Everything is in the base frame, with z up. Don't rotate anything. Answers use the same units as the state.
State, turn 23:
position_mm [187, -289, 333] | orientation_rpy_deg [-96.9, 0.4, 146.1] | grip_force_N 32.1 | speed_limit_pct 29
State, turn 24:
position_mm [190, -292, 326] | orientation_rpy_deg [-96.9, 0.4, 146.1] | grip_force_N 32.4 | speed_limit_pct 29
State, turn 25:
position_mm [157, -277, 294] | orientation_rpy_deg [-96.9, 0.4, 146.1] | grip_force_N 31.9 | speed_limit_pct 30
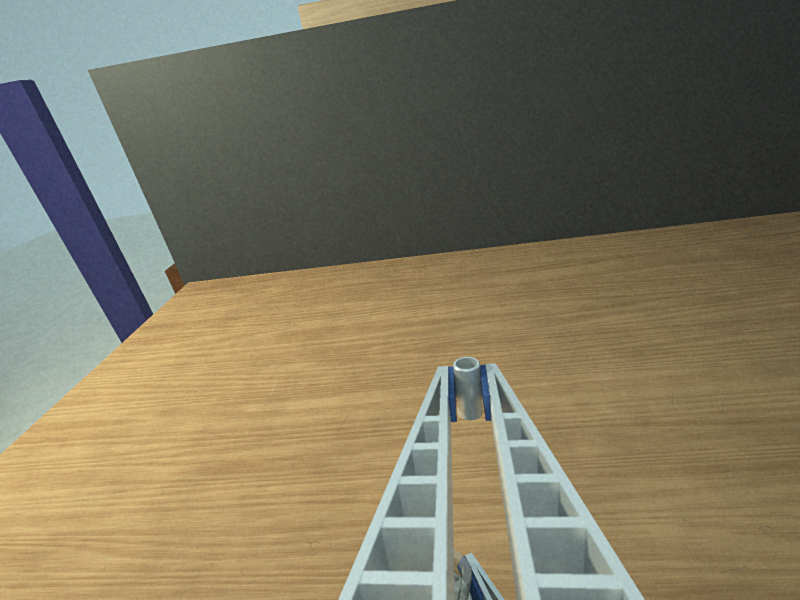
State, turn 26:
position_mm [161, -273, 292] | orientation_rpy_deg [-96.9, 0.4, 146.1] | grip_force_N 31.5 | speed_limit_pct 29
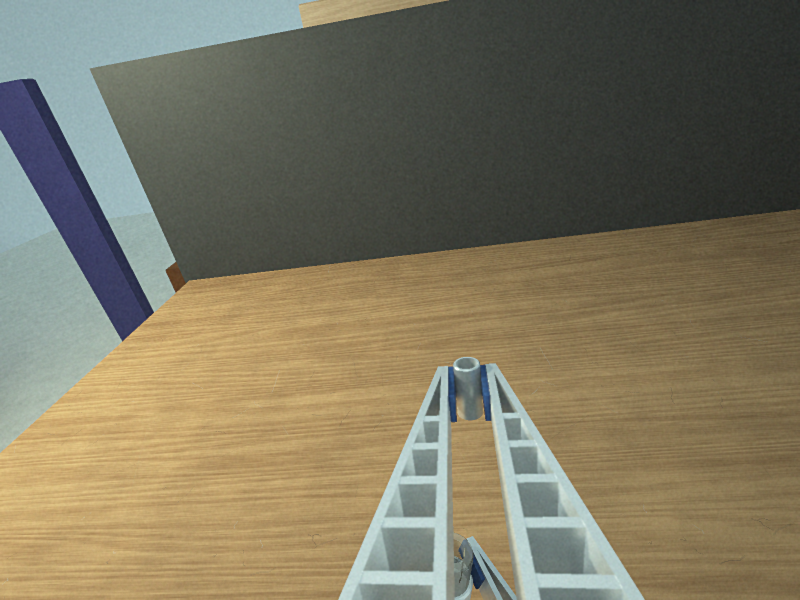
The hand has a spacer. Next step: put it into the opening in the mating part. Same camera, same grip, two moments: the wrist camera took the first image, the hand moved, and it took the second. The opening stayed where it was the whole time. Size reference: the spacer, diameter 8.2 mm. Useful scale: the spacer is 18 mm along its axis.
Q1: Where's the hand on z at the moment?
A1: 292
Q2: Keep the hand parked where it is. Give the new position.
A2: [161, -273, 292]
